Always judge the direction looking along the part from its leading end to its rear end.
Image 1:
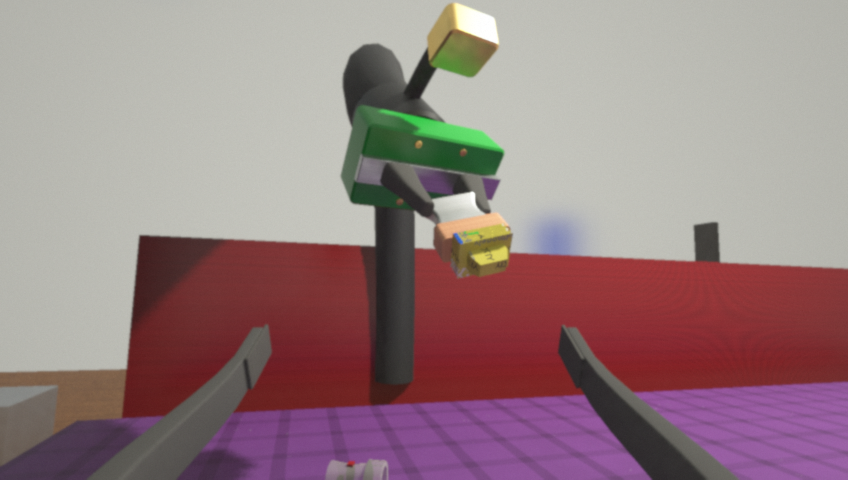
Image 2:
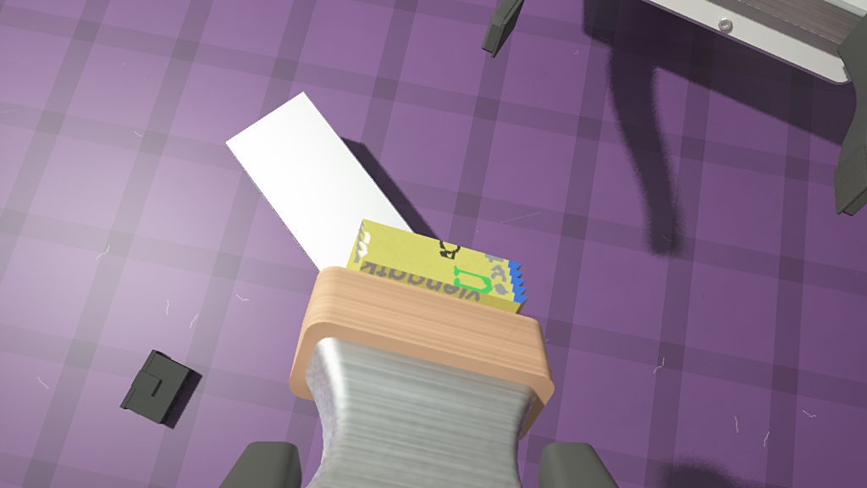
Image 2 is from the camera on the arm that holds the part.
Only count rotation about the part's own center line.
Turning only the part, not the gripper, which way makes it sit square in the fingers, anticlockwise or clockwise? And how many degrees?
Clockwise, 19°

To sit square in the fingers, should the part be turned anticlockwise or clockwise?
Clockwise
